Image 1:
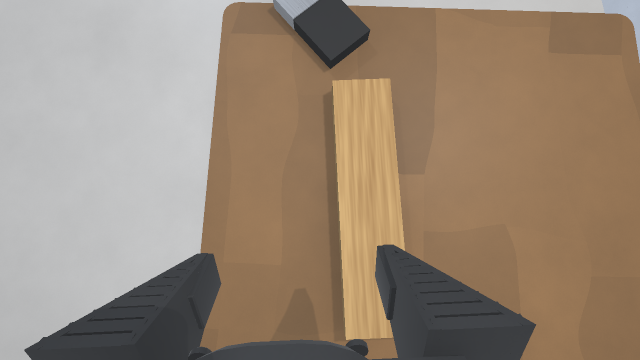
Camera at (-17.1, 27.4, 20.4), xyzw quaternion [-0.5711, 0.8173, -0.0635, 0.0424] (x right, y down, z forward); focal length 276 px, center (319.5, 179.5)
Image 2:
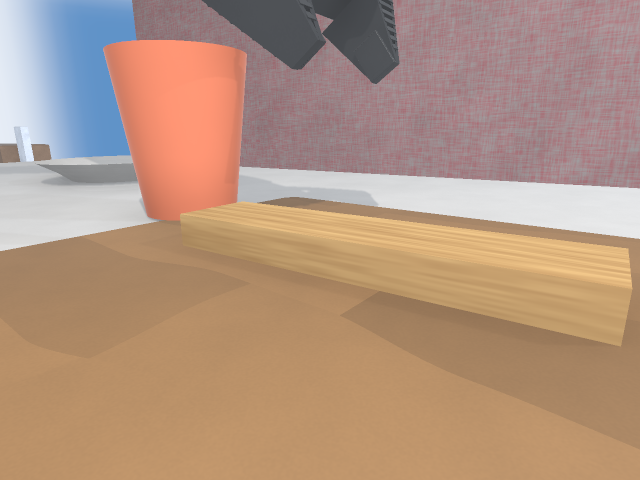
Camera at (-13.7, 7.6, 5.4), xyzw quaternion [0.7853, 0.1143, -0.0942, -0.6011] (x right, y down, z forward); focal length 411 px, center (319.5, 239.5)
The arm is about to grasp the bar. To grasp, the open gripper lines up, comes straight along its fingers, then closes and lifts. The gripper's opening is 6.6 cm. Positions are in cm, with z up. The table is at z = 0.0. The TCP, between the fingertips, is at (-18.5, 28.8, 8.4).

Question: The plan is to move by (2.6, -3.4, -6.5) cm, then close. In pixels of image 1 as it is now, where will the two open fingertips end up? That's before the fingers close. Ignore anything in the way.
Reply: (290, 197) and (389, 192)

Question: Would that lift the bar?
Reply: No

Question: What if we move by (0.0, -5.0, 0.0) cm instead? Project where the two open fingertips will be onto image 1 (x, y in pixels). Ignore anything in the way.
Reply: (331, 226) and (484, 219)
